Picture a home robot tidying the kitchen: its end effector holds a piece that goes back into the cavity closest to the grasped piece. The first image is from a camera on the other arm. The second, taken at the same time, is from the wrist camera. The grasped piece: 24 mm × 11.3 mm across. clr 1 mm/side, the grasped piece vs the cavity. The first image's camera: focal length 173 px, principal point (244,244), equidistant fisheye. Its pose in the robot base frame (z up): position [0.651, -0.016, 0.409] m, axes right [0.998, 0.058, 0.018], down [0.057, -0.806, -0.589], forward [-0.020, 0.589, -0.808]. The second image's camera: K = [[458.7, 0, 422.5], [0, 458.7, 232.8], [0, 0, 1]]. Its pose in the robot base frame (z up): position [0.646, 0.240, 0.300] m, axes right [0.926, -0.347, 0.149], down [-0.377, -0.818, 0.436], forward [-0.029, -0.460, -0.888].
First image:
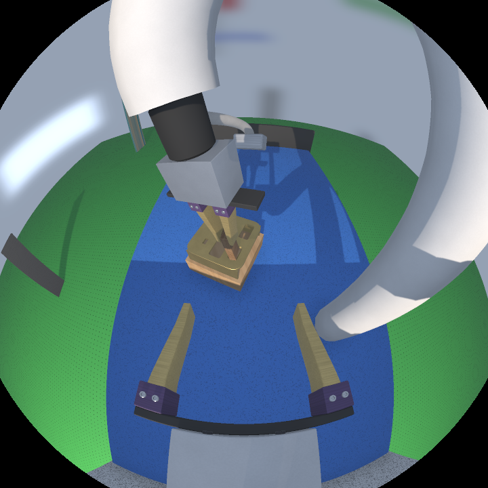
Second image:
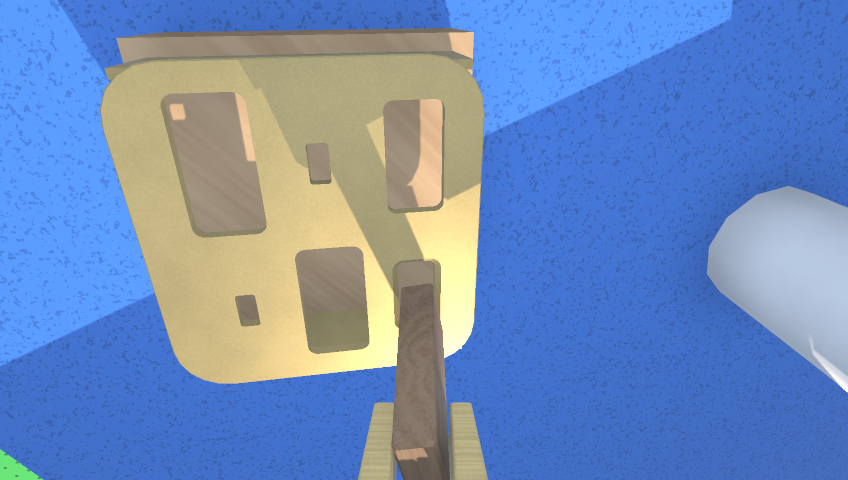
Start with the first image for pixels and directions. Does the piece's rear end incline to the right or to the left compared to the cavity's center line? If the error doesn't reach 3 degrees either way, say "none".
left
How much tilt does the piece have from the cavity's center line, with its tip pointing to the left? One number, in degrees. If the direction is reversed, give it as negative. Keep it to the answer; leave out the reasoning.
-10.5
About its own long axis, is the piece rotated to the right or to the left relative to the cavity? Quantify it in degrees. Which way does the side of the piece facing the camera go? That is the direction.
right, 10.4 degrees
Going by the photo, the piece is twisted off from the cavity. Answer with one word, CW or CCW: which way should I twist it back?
CW
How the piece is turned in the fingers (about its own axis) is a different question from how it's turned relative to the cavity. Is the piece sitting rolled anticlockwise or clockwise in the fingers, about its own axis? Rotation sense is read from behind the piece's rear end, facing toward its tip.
anticlockwise
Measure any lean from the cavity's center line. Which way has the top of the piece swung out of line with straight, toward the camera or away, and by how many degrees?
Toward the camera, 1.7°
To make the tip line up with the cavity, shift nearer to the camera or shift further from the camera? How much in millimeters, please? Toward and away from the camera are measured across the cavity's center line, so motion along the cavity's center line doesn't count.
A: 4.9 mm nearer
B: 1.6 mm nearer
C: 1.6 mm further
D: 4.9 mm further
D
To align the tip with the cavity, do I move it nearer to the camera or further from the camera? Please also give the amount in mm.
further, 4.9 mm
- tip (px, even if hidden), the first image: (234,254)
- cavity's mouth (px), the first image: (235,252)
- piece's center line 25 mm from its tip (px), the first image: (231,246)
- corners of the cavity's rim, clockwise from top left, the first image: (234,245), (241,248), (235,259), (228,257)
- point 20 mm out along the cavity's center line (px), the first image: (234,245)
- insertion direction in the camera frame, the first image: [-0.02, 0.59, 0.81]
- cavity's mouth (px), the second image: (417,295)
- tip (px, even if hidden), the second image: (422,308)
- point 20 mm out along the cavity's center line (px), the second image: (425,329)
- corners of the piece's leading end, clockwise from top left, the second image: (403,287), (430,283), (440,328), (415,332)
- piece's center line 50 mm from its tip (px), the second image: (422,432)
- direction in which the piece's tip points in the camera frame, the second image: [0.00, -0.54, 0.84]
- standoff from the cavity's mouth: 2.1 mm
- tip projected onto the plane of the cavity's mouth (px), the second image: (421,305)
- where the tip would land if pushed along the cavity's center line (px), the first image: (234,254)
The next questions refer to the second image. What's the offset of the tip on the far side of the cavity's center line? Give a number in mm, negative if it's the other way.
4.9
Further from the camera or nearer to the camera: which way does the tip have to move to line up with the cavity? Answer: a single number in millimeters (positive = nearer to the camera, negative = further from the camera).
4.9
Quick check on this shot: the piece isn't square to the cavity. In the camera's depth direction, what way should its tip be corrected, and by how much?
Away from the camera, 4.6°
